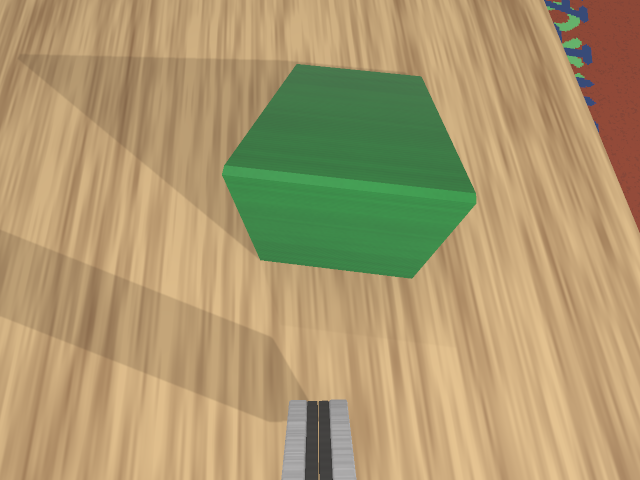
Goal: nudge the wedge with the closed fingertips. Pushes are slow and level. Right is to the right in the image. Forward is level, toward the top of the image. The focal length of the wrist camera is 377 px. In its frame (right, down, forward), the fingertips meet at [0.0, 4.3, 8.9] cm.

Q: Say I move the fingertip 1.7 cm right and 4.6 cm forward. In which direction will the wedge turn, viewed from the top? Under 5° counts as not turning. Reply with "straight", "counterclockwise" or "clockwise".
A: counterclockwise

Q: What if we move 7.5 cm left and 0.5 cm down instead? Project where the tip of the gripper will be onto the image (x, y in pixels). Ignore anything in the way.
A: [16, 421]

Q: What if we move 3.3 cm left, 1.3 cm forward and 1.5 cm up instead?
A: [165, 362]
